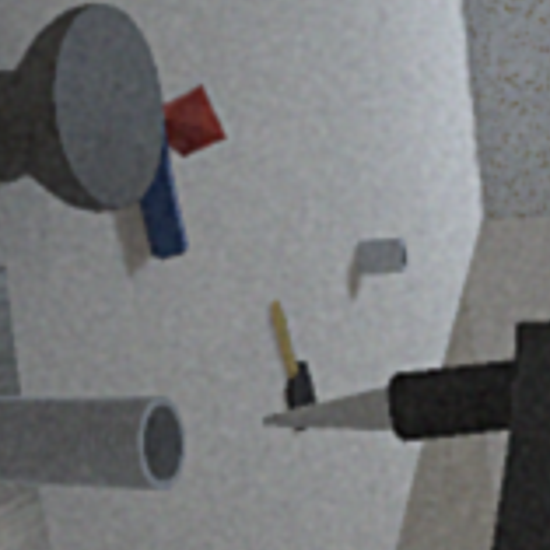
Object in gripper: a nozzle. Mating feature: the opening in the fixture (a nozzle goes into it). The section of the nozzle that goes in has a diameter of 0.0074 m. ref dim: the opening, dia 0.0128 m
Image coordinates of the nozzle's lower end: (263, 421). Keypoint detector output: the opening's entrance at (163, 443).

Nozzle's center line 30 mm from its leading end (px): (447, 402)
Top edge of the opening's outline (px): (162, 404)
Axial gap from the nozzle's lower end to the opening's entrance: 17.0 mm
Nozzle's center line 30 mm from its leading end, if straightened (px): (446, 417)
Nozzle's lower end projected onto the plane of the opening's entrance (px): (172, 421)

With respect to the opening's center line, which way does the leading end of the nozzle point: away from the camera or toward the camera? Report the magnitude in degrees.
Toward, 5°

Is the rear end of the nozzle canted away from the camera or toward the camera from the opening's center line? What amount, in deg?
Away, 5°

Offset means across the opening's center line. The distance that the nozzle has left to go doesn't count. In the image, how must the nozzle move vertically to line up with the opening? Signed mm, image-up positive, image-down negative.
-3.6 mm

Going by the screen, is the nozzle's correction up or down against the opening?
The correction is down on the screen.

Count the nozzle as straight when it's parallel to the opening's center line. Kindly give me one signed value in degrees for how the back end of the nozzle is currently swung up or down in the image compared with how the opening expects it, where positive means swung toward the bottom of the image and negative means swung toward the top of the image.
-4°

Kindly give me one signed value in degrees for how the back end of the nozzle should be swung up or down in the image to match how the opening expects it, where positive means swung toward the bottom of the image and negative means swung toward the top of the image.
+4°

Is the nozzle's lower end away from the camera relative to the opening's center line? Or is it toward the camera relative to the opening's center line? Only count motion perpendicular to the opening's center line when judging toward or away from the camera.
Away
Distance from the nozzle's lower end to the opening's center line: 4.9 mm
